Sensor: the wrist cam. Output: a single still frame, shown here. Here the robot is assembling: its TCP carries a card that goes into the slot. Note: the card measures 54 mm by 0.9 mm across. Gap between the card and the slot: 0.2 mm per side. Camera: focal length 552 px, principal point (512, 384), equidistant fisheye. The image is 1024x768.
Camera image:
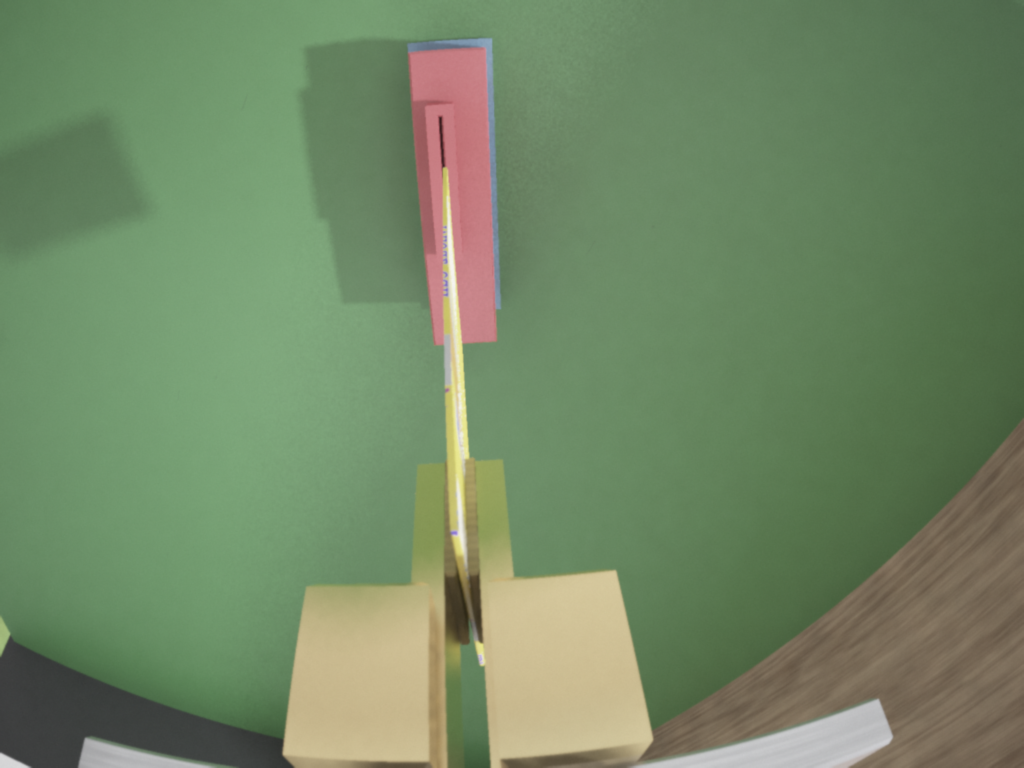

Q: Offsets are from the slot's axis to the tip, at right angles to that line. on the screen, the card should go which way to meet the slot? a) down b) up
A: a
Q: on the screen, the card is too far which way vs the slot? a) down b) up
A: b
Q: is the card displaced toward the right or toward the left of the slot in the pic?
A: toward the right
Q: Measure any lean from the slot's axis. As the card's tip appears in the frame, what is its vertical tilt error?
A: Tip tilted up
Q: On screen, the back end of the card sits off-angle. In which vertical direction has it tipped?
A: Down
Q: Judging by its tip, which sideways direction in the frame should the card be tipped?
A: Right
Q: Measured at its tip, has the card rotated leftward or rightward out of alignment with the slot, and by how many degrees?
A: Leftward, 2°
